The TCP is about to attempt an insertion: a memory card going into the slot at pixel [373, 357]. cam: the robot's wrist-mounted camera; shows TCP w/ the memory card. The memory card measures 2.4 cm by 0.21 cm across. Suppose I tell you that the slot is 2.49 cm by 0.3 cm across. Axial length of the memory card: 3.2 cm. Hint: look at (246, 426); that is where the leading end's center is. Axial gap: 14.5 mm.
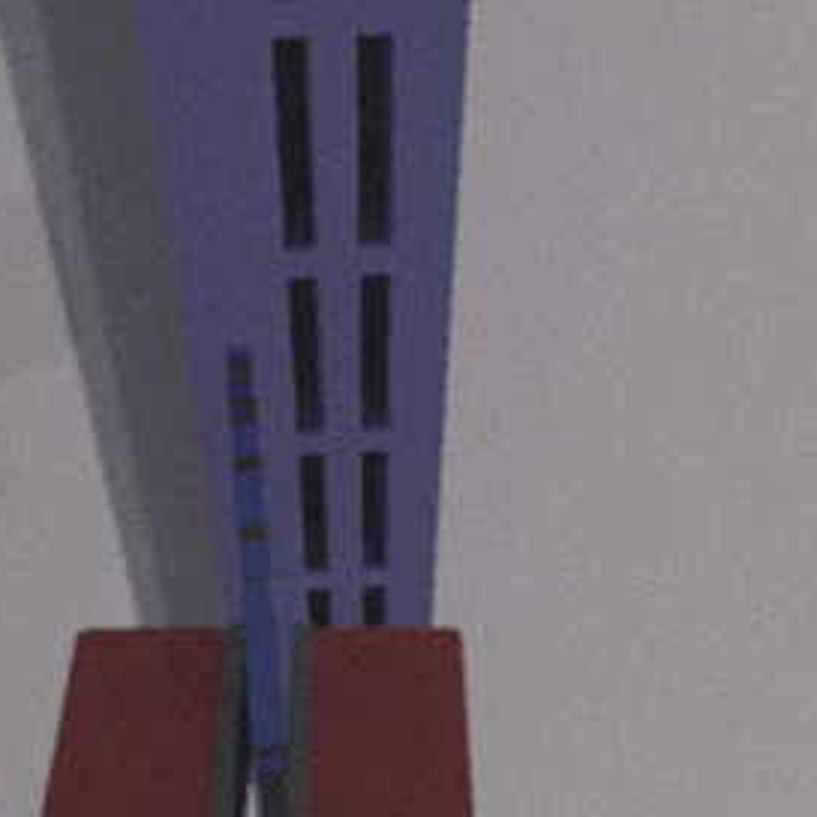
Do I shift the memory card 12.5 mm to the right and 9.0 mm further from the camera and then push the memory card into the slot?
No. Tilt the memory card's rear end 4.6 deg to the left and 2.5 deg nearer to the camera, pivoting on its leading end. Then make that move, and guide it straight in.
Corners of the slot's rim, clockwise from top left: (358, 277), (388, 275), (386, 429), (360, 430)
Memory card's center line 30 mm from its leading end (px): (274, 783)
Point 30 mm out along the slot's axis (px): (396, 636)
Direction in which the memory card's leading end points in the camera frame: [-0.14, -0.66, 0.74]
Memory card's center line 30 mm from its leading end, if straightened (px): (240, 779)
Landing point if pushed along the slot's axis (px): (249, 304)
